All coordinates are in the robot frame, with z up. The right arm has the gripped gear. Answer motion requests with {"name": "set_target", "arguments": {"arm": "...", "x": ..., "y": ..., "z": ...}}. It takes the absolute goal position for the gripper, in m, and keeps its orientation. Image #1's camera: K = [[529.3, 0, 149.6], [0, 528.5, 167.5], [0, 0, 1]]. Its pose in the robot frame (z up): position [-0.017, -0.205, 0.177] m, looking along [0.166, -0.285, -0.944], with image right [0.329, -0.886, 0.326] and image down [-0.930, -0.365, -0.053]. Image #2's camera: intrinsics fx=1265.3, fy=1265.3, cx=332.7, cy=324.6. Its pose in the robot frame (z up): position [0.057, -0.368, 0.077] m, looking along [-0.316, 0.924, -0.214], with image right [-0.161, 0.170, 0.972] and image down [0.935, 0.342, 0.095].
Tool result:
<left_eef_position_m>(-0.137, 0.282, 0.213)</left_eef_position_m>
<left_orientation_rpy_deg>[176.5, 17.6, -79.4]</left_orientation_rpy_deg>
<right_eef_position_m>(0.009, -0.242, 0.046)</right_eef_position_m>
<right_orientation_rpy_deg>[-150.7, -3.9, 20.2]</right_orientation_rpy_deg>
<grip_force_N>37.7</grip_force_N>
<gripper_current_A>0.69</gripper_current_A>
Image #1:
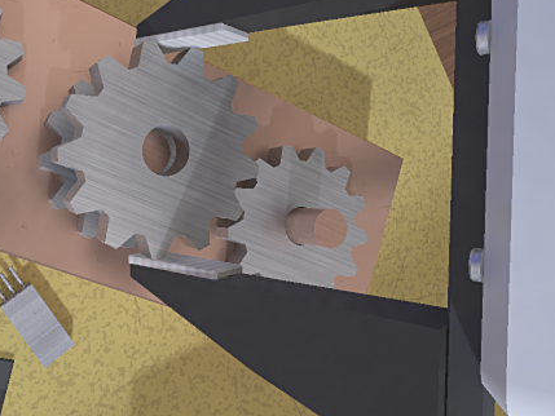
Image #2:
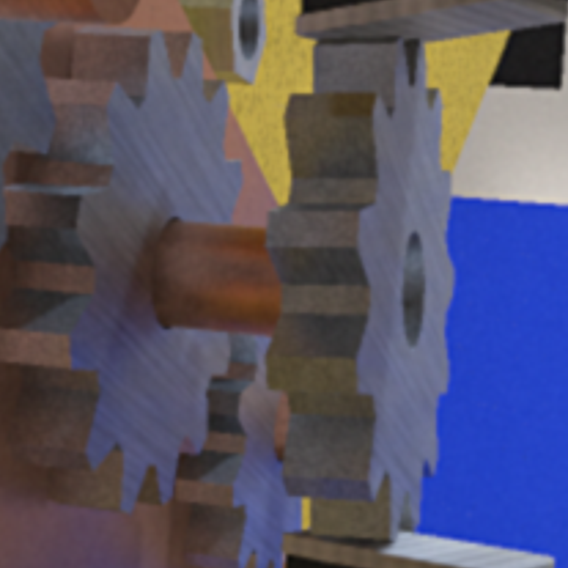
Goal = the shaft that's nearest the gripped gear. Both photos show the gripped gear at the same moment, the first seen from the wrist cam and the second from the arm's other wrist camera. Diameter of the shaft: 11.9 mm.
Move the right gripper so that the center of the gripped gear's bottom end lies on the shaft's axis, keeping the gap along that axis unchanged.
{"name": "set_target", "arguments": {"arm": "right", "x": 0.009, "y": -0.242, "z": 0.046}}
